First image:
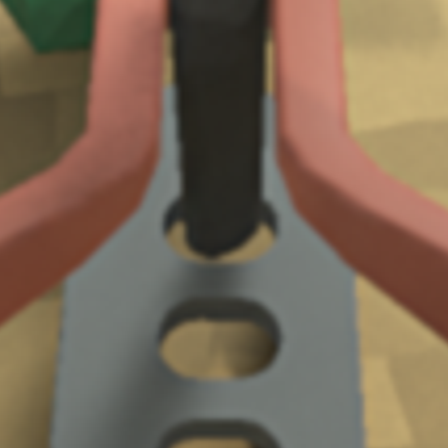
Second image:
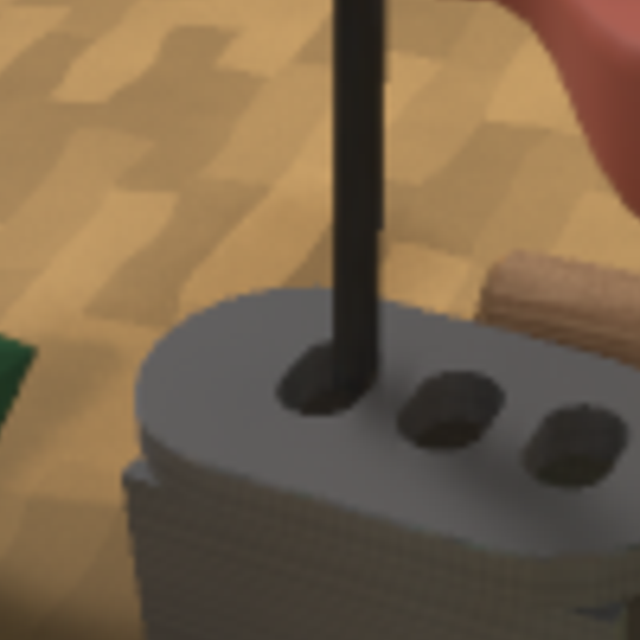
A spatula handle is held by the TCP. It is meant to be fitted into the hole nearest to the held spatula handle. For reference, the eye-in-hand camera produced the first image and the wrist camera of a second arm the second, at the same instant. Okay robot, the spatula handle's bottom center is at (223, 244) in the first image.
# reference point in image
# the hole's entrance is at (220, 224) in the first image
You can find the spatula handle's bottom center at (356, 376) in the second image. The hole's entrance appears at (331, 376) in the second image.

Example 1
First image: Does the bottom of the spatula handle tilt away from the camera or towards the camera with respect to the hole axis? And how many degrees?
away, 2.4°

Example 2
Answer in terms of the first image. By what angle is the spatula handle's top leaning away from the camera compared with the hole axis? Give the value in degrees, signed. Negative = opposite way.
-2.4

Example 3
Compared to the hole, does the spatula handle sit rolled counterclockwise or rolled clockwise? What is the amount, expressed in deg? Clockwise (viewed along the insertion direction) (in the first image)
counterclockwise, 25.2°

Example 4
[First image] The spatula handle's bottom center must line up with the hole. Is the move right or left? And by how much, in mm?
left, 0.3 mm
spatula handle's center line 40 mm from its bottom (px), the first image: (220, 50)
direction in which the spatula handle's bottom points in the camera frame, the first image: [0.01, 0.61, 0.79]
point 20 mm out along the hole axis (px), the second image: (324, 206)
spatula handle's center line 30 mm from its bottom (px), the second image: (359, 117)
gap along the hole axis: 0.6 mm
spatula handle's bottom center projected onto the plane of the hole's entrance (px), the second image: (357, 381)
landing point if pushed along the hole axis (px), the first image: (223, 246)
